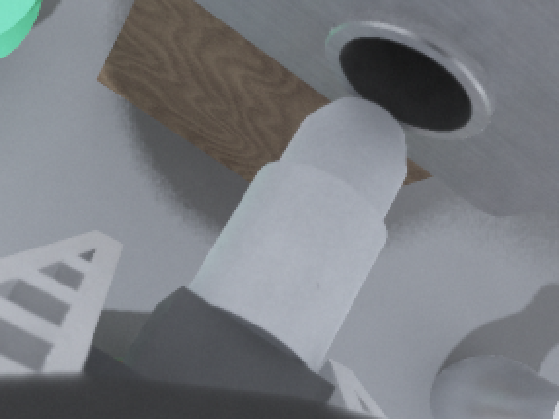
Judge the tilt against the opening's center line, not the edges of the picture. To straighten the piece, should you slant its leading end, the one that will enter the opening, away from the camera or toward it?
toward
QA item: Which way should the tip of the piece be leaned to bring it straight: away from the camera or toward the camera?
The tip should be leaned 9° toward the camera.
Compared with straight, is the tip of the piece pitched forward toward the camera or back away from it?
The tip is pitched back away from the camera.
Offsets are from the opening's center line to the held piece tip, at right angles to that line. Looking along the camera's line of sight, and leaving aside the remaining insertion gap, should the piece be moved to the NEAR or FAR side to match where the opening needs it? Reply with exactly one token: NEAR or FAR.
NEAR
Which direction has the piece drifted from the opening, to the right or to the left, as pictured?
It has drifted to the left.
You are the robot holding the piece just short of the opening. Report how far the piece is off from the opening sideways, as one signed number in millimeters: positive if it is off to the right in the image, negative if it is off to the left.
-1.9 mm
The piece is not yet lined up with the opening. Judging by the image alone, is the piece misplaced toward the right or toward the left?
Toward the left
